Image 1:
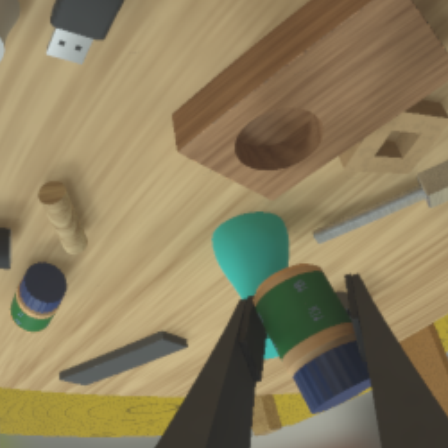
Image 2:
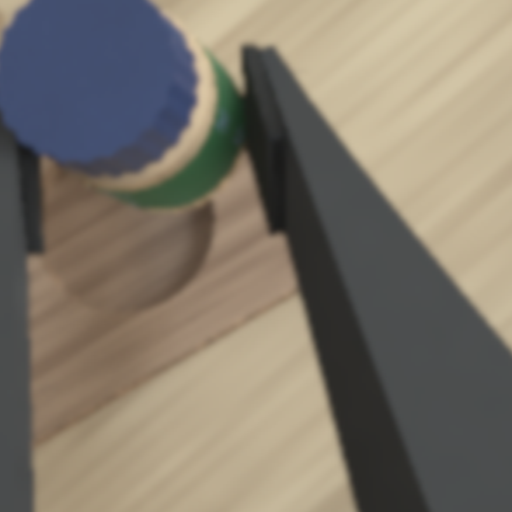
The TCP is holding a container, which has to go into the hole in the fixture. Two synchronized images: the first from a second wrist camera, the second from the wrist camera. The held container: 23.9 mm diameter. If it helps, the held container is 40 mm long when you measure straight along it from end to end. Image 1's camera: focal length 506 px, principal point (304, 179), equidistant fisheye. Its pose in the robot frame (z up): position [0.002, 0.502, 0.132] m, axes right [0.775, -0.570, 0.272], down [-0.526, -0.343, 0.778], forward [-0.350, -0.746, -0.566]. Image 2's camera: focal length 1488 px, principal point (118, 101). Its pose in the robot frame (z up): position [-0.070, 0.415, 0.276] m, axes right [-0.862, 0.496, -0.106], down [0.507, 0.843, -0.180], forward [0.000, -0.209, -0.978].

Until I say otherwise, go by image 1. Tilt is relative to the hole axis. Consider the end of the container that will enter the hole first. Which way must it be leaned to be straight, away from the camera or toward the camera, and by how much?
Away from the camera, 2°
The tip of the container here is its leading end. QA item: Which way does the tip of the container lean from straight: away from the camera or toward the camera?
The tip leans 2° toward the camera.
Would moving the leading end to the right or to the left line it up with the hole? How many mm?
right, 12 mm
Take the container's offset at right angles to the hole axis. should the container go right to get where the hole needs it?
yes
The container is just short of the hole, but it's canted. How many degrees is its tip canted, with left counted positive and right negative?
+11°
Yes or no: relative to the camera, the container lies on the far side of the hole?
Yes
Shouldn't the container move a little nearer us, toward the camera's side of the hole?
Yes
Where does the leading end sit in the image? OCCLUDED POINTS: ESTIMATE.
(285, 282)
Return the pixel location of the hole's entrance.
(279, 141)
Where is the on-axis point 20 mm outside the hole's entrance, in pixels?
(294, 186)
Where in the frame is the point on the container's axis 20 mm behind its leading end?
(314, 336)
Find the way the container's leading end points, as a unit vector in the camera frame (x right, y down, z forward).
[-0.45, -0.73, 0.51]
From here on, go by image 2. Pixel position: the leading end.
(170, 132)
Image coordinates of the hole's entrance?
(122, 219)
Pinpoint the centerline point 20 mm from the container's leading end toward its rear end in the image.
(130, 102)
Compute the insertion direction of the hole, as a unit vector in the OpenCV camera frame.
[0.11, 0.18, 0.98]
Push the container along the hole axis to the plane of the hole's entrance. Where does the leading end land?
(190, 176)
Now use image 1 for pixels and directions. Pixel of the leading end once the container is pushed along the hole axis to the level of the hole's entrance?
(251, 163)
